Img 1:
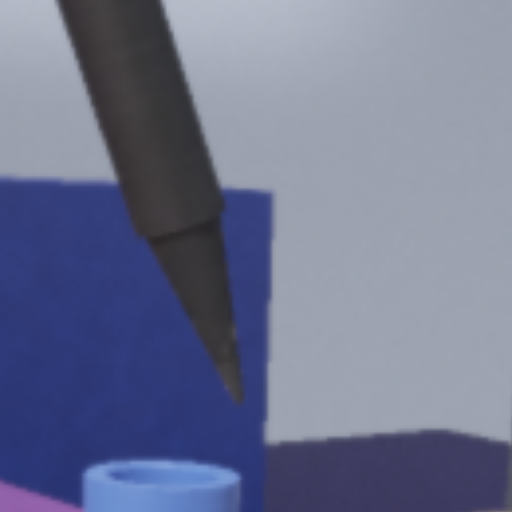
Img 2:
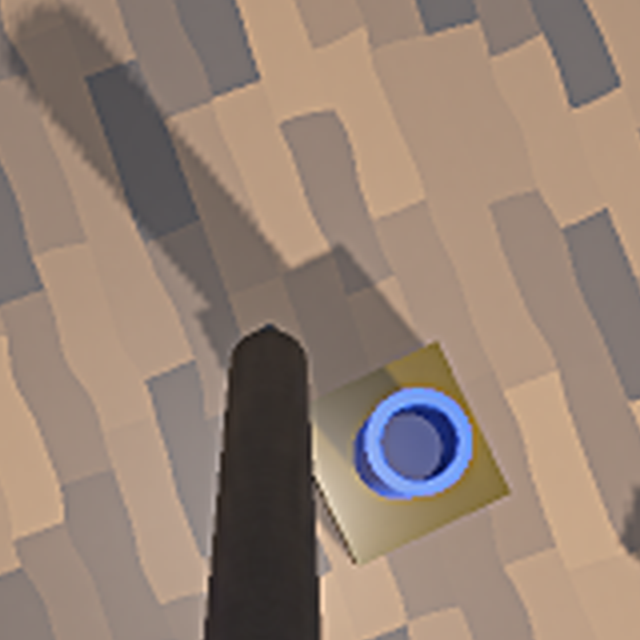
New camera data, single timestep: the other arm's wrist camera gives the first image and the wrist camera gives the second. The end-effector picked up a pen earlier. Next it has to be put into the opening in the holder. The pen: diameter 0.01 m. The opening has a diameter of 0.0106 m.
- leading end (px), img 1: x=240, y=402
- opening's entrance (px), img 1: x=163, y=474
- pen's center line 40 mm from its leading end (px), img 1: x=116, y=23
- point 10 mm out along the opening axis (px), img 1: x=164, y=369
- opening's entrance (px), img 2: x=418, y=441
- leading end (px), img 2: x=269, y=326
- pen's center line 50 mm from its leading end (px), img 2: x=267, y=441
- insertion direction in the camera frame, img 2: [0.00, 0.09, 1.00]
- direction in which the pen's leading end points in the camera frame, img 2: [0.00, -0.27, 0.96]
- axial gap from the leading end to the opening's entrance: 0.4 cm
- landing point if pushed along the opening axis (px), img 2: x=269, y=329
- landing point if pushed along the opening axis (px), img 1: x=239, y=437
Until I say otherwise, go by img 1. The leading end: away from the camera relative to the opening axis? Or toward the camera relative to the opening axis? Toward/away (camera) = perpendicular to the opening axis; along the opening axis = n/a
away
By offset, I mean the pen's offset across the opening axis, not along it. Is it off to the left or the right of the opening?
right
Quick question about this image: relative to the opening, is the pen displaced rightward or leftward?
It's displaced rightward.
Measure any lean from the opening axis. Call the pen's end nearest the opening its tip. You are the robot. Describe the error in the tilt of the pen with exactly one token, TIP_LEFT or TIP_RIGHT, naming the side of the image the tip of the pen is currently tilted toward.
TIP_RIGHT
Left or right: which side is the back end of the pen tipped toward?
Left
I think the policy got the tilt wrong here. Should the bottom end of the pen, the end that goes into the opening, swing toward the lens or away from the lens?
toward
